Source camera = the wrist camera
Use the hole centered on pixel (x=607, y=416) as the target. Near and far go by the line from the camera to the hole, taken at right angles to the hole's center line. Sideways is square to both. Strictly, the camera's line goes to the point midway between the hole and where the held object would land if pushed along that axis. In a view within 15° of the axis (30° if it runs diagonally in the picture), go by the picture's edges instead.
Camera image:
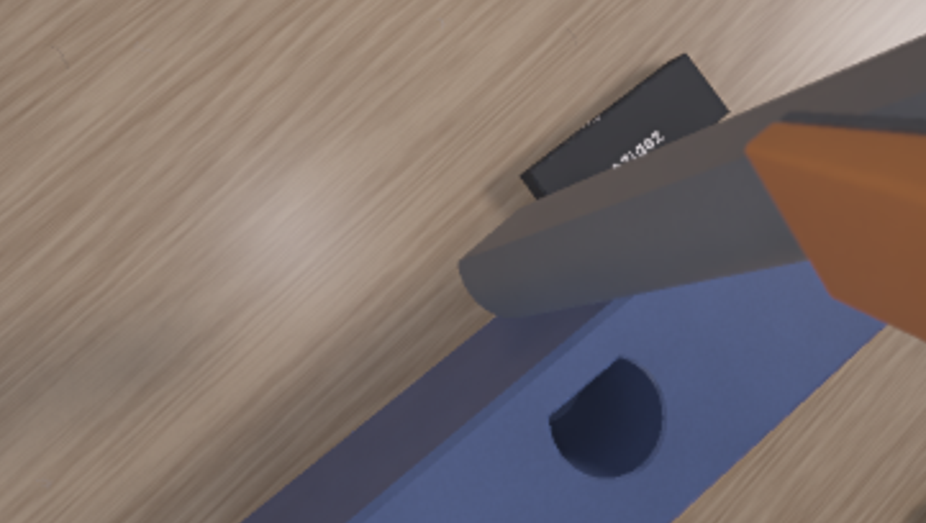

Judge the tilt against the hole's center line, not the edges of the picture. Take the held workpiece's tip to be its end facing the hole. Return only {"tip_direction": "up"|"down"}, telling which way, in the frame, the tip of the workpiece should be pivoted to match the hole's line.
{"tip_direction": "up"}
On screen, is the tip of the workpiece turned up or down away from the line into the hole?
down
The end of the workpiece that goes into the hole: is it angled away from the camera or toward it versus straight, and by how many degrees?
Toward the camera, 10°
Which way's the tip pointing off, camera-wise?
Toward the camera.
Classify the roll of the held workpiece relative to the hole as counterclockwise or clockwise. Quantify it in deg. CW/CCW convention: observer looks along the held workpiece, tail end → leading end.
0°
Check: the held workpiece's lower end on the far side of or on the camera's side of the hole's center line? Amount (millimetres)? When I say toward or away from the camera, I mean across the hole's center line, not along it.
27 mm to the camera's side
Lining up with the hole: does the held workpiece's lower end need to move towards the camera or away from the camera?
away
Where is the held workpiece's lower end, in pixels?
(508, 260)
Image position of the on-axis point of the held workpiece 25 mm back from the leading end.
(596, 231)
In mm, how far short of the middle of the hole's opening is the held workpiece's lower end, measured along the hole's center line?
8 mm
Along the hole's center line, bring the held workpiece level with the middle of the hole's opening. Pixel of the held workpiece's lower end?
(496, 258)
